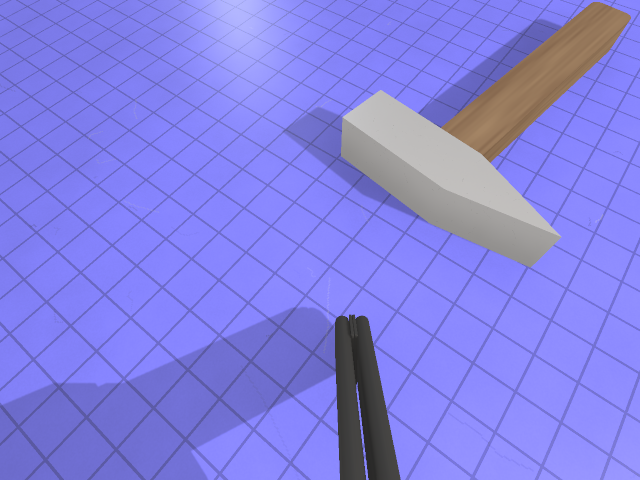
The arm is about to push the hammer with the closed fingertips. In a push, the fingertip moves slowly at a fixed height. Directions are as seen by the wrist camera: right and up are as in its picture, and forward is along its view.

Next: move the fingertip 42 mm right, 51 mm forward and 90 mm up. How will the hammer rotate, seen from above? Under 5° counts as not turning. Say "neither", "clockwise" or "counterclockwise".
clockwise
